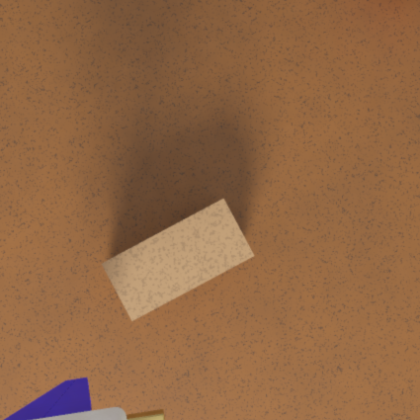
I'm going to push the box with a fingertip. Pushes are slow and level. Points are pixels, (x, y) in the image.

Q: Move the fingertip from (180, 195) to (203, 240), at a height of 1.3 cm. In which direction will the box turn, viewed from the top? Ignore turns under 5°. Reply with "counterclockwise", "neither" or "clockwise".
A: clockwise
